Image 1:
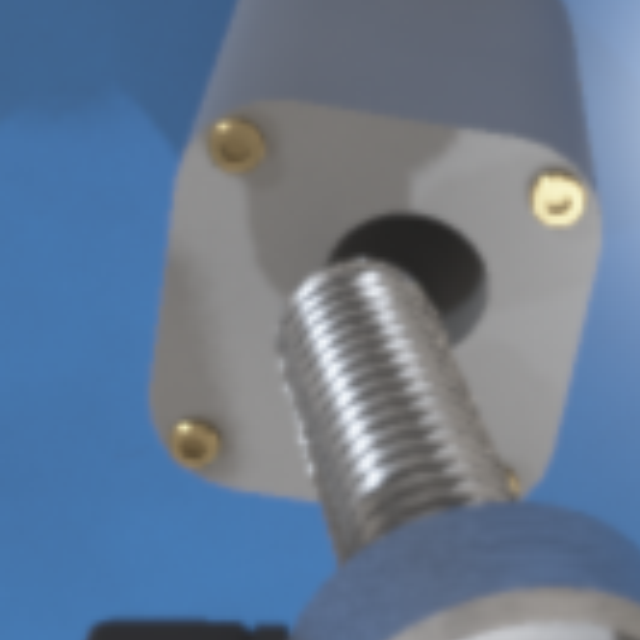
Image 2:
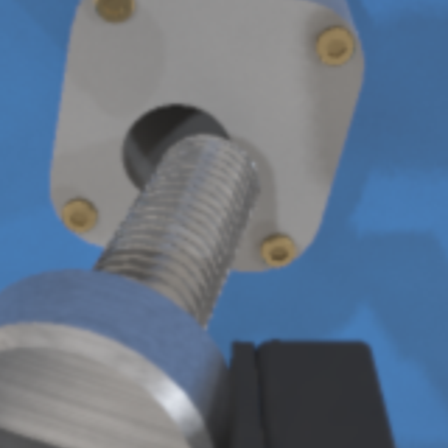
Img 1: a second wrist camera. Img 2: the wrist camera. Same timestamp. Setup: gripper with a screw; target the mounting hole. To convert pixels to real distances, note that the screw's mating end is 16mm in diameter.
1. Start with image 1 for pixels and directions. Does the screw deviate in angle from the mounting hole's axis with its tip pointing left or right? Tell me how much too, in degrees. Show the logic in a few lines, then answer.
Tip at (353, 327)
30 mm back along its center line: (415, 496)
If it were straight, that would be at (333, 494)
The difference has a component of 81.9 px right
At about 11.86 px/mm, that's 81.9 / 11.86 = 6.9 mm
Its tail end leans asin(6.9 / 30) = 13° that way, so its tip points left
Final answer: Left, 13 degrees
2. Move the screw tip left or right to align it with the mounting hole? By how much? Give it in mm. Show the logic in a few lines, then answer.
Tip at (353, 327), mounting hole at (405, 287)
Gap along the axis ≈ 8.6 mm
Pushed straight in, it lands at (358, 287)
Its miss has a component of 47.0 px left
Scale that way ≈ 9.75 px/mm
Offset = 47.0 / 9.75 = 4.8 mm
Final answer: Right, 4.8 mm
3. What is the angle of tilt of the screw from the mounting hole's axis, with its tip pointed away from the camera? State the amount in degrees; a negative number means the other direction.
0
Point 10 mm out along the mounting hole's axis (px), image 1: (402, 333)
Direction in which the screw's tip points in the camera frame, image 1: [-0.22, -0.43, 0.87]
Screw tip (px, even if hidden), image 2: (209, 182)
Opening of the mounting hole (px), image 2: (177, 155)
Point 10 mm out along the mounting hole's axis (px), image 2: (176, 185)
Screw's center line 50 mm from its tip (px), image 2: (108, 374)
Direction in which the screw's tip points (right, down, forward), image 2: [0.23, -0.50, 0.84]
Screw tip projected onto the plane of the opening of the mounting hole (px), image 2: (208, 156)
